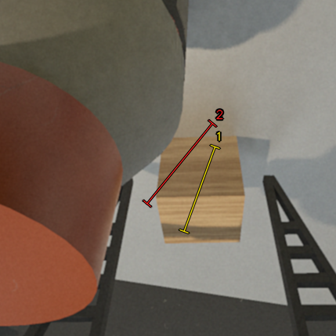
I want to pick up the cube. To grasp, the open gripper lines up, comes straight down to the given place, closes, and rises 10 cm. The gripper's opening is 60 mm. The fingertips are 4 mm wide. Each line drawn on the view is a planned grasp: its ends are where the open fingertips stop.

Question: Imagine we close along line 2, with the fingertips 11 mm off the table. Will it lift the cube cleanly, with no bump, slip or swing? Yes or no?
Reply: No
